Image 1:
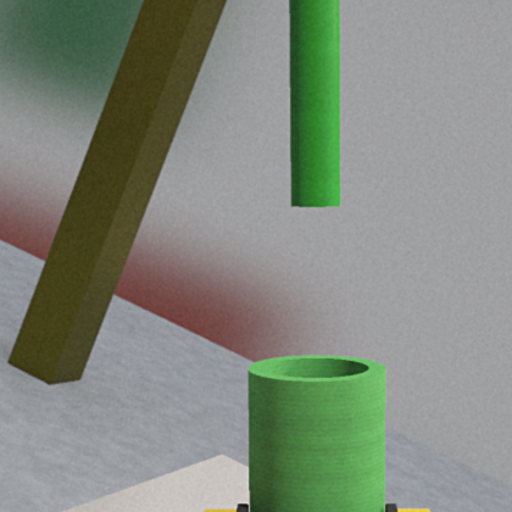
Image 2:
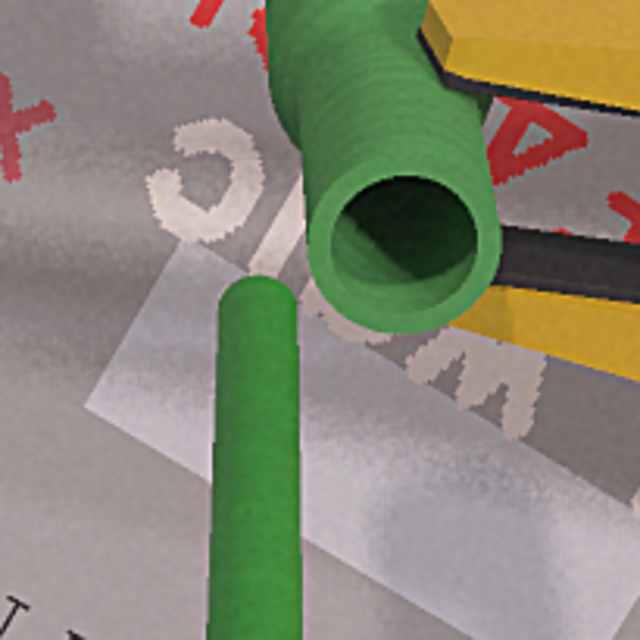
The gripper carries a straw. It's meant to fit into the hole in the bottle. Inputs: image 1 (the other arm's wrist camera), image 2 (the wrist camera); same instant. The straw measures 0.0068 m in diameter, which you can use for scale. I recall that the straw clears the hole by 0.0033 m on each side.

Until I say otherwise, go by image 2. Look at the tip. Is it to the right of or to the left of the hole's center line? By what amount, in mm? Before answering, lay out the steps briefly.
Tip at (257, 312), hole at (404, 245)
Gap along the axis ≈ 19.8 mm
Pushed straight in, it lands at (255, 215)
Its miss has a component of 146.3 px to the left
Scale that way ≈ 11.16 px/mm
Offset = 146.3 / 11.16 = 13.1 mm
Final answer: left, 13.1 mm
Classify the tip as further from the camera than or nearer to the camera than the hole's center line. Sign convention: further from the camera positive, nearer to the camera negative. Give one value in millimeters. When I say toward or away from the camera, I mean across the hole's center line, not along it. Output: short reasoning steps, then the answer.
Image 2: tip at (257, 312), hole at (404, 245)
Image 1: tip at (315, 206), hole at (316, 367)
Let g be the gap along the axis, d the offset away from image 2's camera, and s the offset to the right in image 2
s ≈ -13.1 mm
In image 2 it looks 3.8 mm out along the axis: 0.41 g + 0.91 d + 0.05 s = 3.8
In image 1 it looks 22.1 mm out along the axis: 0.98 g - 0.06 d - 0.18 s = 22.1
Solving: g = 19.9 mm, d = -4.1 mm
Final answer: -4.1
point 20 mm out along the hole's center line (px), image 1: (316, 210)
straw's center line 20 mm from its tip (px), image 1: (314, 57)
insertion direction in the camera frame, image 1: [0.00, 0.99, 0.13]
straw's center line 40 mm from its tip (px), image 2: (255, 552)
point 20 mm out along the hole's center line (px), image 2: (416, 344)
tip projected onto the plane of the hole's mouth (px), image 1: (315, 348)
